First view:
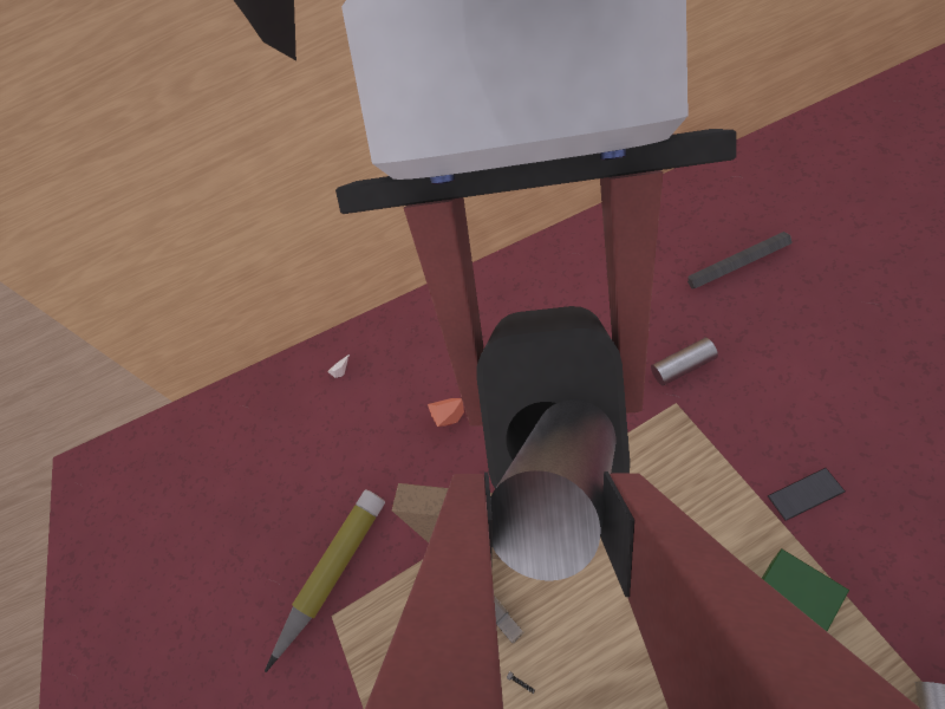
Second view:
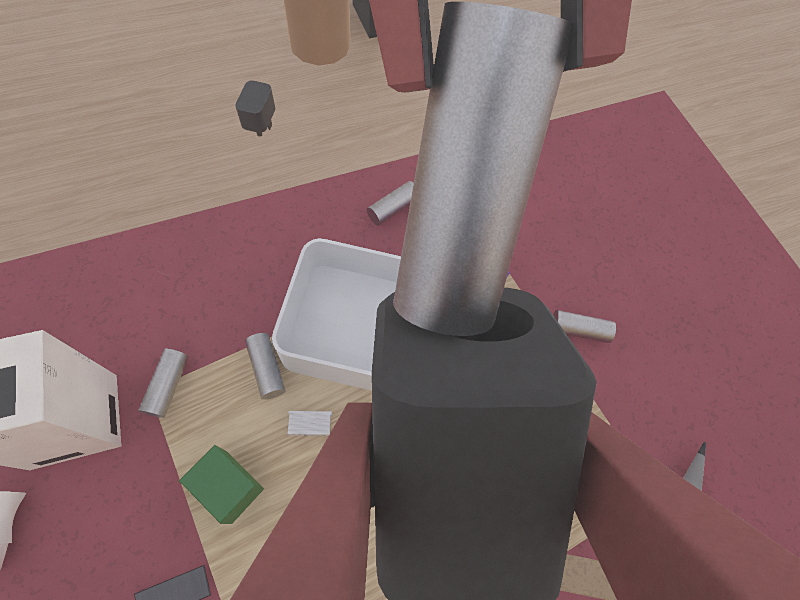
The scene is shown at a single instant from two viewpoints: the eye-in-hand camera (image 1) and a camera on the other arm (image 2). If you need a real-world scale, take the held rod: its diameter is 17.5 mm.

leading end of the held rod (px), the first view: x=575, y=438
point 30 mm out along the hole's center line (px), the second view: x=492, y=136
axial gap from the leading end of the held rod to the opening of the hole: 1.8 mm
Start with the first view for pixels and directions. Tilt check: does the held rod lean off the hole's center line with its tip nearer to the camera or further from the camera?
further
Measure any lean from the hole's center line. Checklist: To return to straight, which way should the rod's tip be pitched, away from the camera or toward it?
The tip should be pitched 3° toward the camera.
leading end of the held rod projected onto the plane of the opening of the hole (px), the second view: x=443, y=319
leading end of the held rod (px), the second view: x=443, y=309
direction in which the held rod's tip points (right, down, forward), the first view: [0.28, -0.17, 0.95]
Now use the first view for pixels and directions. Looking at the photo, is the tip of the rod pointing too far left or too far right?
It's pointing too far right.
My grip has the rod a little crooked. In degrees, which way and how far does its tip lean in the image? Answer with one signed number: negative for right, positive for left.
-9°
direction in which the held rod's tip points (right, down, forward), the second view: [-0.16, 0.89, 0.42]
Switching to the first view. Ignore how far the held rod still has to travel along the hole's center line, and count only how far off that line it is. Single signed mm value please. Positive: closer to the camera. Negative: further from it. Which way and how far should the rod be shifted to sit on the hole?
-0.7
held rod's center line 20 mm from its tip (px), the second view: x=469, y=194
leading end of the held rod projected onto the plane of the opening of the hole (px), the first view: x=574, y=435
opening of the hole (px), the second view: x=480, y=317
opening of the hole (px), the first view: x=546, y=440
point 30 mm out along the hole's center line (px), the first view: x=546, y=498
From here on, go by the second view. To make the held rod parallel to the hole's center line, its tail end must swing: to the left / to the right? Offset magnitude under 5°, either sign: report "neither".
left
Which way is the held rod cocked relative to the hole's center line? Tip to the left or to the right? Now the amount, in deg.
9° left
